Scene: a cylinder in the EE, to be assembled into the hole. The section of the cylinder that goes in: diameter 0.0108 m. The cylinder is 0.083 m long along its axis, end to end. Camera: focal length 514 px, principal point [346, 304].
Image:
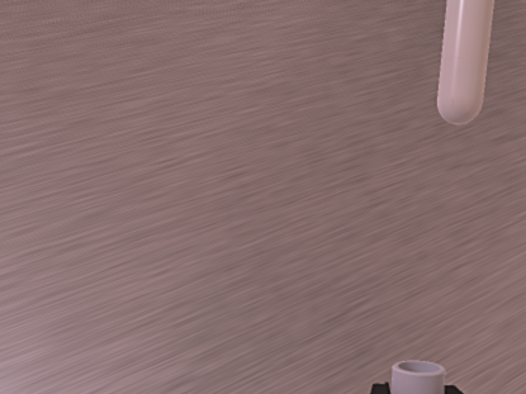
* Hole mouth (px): [418, 366]
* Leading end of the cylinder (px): [457, 123]
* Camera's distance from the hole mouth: 13.7 cm
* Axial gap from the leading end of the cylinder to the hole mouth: 61.3 mm
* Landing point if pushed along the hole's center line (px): [442, 368]
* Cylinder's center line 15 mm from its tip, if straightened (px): [461, 58]
